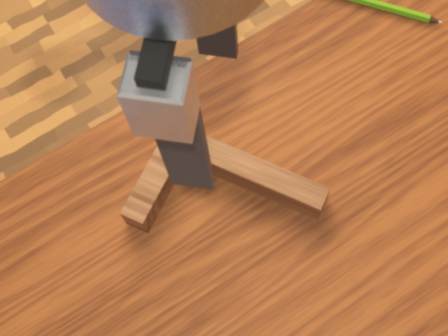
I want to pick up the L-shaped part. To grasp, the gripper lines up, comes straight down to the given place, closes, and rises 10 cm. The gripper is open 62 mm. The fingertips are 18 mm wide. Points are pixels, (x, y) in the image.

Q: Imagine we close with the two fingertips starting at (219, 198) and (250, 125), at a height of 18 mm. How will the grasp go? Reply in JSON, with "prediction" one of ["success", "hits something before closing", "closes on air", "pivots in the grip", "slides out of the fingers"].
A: {"prediction": "success"}
